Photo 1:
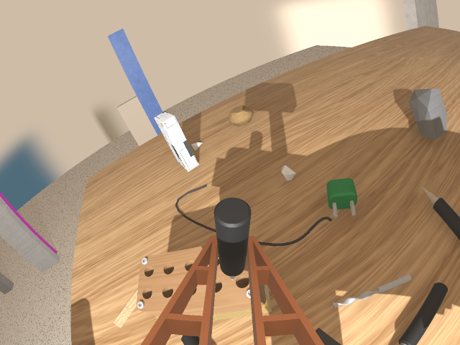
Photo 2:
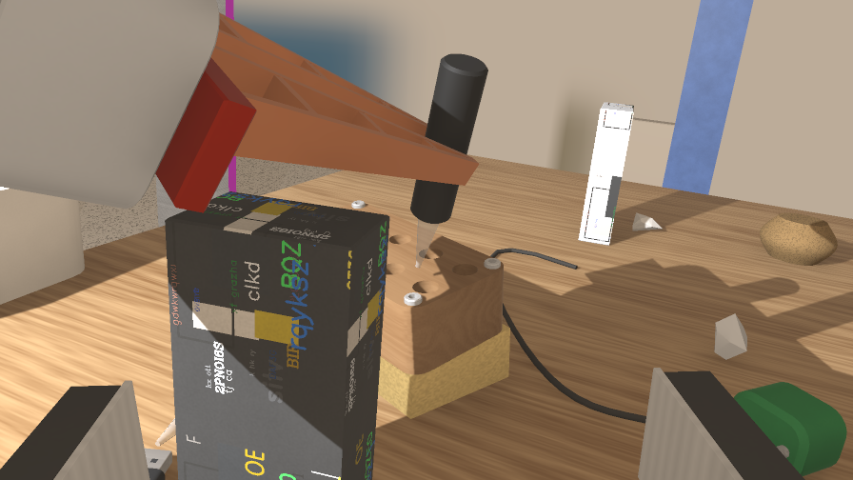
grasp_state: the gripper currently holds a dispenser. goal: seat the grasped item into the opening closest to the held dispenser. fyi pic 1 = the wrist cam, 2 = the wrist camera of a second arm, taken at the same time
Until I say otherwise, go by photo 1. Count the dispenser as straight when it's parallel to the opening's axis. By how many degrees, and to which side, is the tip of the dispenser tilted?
18° to the left

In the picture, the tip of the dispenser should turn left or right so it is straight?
right

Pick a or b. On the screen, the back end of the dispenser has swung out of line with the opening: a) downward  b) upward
b

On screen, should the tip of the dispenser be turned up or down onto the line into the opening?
up
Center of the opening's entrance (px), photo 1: [242, 281]
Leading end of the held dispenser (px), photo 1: [232, 279]
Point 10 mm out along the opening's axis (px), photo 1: [238, 277]
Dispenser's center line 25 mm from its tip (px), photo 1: [232, 266]
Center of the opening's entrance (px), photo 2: [425, 286]
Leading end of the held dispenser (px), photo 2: [417, 266]
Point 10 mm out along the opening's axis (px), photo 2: [425, 263]
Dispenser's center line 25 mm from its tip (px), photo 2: [429, 215]
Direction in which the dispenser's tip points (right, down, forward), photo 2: [-0.18, 0.78, 0.60]
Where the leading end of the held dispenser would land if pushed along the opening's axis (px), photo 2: [418, 281]
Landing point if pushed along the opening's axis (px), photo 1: [235, 281]

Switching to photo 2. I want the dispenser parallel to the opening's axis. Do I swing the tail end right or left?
Left

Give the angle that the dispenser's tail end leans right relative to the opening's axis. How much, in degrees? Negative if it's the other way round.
12
